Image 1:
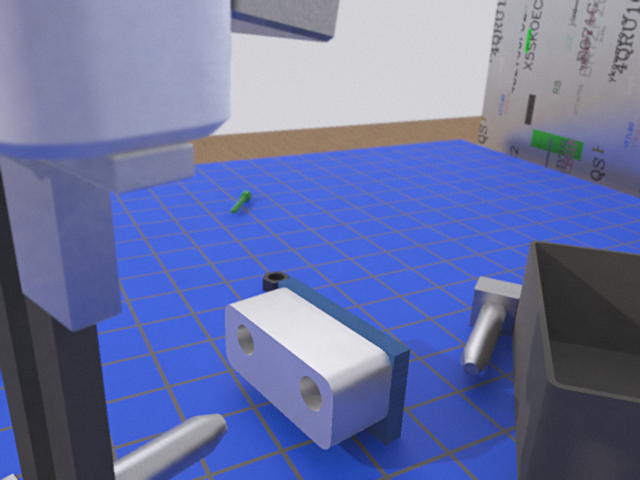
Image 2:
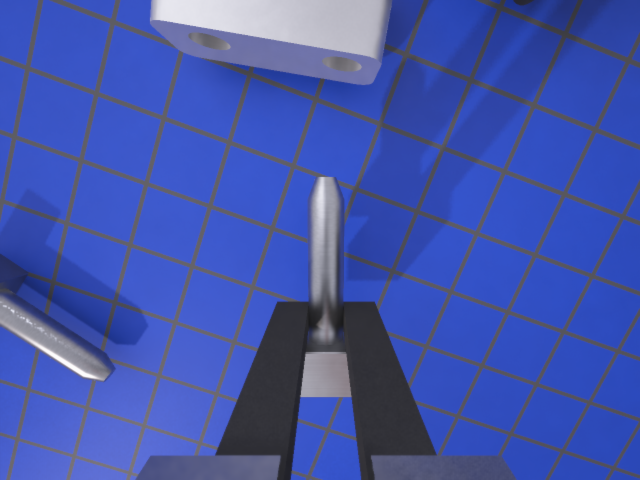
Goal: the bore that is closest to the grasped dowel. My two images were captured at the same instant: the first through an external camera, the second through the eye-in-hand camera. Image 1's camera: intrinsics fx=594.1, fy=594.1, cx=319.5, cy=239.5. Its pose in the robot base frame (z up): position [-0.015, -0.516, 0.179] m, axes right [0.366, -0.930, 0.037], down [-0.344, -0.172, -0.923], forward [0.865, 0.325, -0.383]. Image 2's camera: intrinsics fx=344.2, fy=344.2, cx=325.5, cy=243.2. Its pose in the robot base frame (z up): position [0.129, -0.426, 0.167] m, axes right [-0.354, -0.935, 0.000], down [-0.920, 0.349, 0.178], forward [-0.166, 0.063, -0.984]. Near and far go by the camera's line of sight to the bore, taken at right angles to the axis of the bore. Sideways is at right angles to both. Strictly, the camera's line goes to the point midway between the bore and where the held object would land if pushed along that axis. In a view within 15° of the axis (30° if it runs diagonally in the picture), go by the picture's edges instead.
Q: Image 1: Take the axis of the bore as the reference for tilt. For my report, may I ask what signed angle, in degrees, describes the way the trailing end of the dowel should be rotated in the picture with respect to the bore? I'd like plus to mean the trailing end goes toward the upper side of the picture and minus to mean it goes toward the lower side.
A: +6.3°
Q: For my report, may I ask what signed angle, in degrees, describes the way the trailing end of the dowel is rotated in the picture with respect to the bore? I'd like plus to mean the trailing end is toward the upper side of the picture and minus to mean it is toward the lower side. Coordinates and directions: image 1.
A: -6.3°
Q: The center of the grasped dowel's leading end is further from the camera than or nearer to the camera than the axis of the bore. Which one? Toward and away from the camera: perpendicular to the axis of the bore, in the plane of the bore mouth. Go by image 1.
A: nearer
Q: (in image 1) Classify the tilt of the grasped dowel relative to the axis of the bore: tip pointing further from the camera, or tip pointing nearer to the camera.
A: further
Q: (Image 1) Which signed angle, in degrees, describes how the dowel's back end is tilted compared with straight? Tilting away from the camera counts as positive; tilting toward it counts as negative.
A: -6.6°
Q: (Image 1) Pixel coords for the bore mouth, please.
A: [310, 393]
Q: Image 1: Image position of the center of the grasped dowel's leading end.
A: [220, 423]
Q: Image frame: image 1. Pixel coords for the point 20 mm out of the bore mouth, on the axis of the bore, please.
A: [268, 412]
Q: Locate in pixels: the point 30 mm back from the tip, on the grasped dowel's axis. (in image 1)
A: [146, 468]
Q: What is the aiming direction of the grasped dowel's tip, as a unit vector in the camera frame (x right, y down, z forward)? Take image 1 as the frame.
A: [0.67, -0.26, 0.69]
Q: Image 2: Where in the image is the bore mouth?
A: [341, 64]
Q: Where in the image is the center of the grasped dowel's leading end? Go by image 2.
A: [325, 176]
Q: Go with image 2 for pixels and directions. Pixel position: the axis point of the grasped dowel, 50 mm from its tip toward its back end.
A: [325, 305]
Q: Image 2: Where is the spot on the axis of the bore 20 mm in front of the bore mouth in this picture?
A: [332, 121]
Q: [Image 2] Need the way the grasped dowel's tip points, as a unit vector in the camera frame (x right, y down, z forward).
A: [0.00, -0.98, -0.18]
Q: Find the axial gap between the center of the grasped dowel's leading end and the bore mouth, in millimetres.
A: 40.7 mm
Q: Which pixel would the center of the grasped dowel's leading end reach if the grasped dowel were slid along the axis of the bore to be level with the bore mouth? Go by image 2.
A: [344, 59]
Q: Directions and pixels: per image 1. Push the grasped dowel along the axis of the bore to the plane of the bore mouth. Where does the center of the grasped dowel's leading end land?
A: [312, 382]
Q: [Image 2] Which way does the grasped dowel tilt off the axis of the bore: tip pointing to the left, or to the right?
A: left
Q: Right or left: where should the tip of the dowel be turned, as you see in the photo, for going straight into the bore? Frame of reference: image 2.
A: right
